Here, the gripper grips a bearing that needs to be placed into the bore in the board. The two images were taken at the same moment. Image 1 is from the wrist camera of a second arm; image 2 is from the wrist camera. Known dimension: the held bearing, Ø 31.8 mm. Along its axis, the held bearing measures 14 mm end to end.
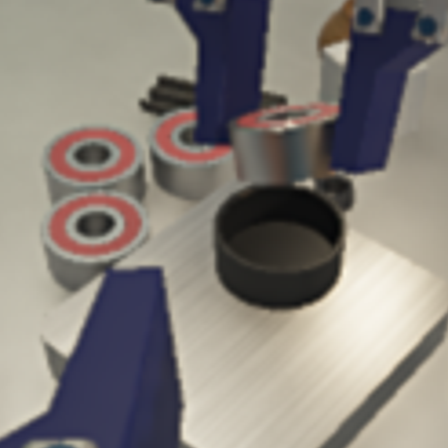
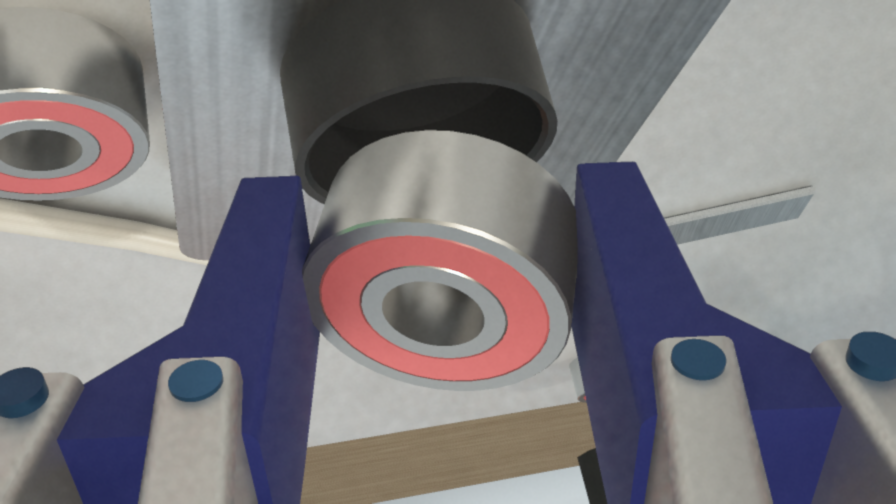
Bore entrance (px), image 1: x=280, y=224
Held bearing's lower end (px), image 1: x=295, y=168
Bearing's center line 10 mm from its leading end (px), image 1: x=290, y=130
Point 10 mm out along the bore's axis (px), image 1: x=281, y=196
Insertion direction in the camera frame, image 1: [-0.06, 0.65, 0.75]
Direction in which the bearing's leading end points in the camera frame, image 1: [0.13, 0.91, 0.40]
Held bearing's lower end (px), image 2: x=452, y=226
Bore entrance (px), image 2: x=427, y=154
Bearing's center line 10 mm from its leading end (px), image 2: x=438, y=288
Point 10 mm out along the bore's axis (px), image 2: x=442, y=218
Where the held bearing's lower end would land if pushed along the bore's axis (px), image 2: x=429, y=127
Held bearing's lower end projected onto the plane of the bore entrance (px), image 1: x=293, y=210
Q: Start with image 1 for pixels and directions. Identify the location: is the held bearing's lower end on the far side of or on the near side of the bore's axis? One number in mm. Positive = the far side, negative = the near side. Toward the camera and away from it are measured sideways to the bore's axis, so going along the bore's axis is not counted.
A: +6.2
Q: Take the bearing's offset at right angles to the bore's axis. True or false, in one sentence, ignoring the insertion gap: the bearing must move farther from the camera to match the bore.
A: False, it must not move farther from the camera.
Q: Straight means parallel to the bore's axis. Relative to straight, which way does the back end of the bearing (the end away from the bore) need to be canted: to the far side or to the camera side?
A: Camera side
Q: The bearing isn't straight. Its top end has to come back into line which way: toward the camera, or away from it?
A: toward
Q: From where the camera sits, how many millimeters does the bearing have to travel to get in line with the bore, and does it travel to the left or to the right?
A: 3.3 mm, to the left
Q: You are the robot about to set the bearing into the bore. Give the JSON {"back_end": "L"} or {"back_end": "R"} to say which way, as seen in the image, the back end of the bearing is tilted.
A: {"back_end": "L"}
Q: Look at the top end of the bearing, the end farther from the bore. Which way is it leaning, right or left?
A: Left
